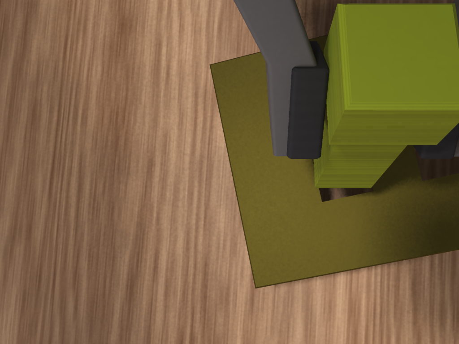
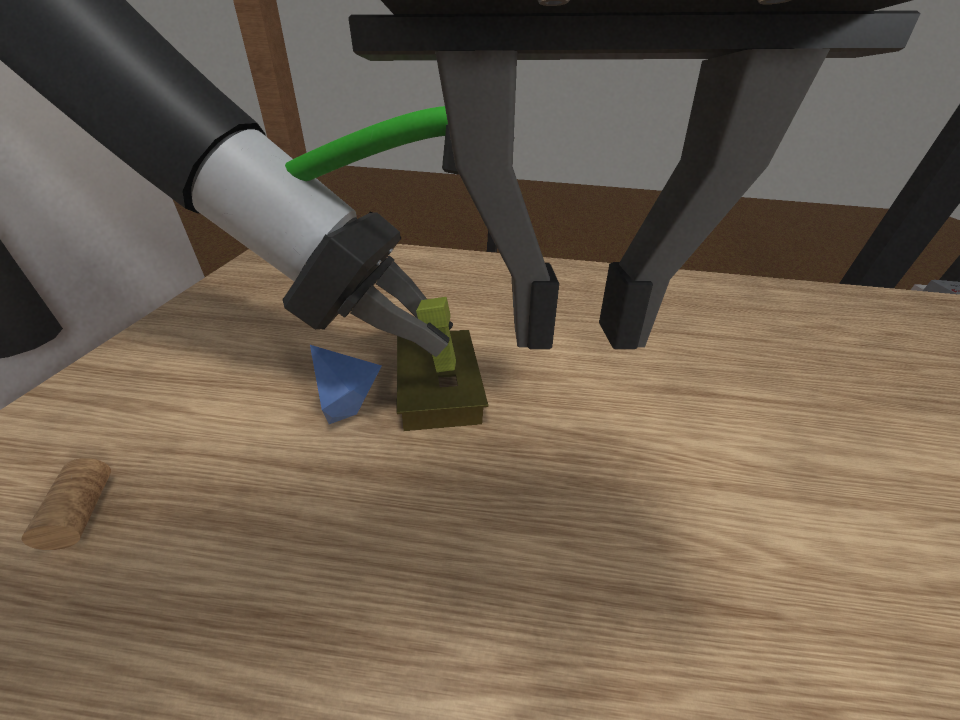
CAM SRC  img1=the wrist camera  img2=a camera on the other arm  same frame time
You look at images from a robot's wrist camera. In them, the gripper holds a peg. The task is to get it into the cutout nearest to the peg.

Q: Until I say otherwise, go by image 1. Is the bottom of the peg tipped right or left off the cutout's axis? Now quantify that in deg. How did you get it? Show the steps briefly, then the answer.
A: Bottom at [340, 162]
50 mm back along its center line: [394, 68]
If it were straight, that would be at [352, 128]
The difference has a component of 44.5 px right
At about 5.91 px/mm, that's 44.5 / 5.91 = 7.5 mm
Its back end leans asin(7.5 / 50) = 9° that way, so its bottom points left
So: left, 9°
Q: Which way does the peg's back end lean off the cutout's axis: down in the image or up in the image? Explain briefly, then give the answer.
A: Bottom at [340, 162]
50 mm back along its center line: [394, 68]
If it were straight, that would be at [352, 128]
The difference has a component of 60.7 px up in the image
At about 5.62 px/mm, that's 60.7 / 5.62 = 10.8 mm
Its back end leans asin(10.8 / 50) = 12° that way, so its bottom points down in the image
So: up
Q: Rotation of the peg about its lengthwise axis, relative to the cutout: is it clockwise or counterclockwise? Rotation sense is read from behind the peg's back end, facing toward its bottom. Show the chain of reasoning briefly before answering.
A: Across its bottom, its midline runs from [315, 162] to [366, 162]
Matched to the cutout, that would run from [316, 166] to [365, 158]
So it's rolled about 11° clockwise
So: clockwise
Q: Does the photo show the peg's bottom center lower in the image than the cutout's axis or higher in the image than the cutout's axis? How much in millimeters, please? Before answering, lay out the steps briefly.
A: Bottom at [340, 162], cutout at [341, 171]
Gap along the axis ≈ 15.1 mm
Pushed straight in, it lands at [338, 168]
Its miss has a component of 3.0 px up in the image
Scale that way ≈ 3.38 px/mm
Offset = 3.0 / 3.38 = 0.9 mm
So: higher, 0.9 mm
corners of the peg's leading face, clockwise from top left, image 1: [314, 139], [364, 139], [367, 186], [316, 186]
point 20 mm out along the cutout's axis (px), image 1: [345, 163]
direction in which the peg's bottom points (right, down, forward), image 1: [0.01, 0.31, 0.95]
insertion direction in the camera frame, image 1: [0.16, 0.10, 0.98]
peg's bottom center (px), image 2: [446, 367]
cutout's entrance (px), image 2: [447, 380]
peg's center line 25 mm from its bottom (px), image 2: [440, 339]
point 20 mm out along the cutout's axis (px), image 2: [447, 361]
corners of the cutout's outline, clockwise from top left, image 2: [438, 375], [455, 374], [458, 386], [439, 387]
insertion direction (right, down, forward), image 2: [-0.05, 0.79, 0.61]
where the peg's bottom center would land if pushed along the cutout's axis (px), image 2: [446, 381]
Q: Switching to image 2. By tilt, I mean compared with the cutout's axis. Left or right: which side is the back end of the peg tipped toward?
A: Left
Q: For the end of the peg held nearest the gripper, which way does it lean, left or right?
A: left
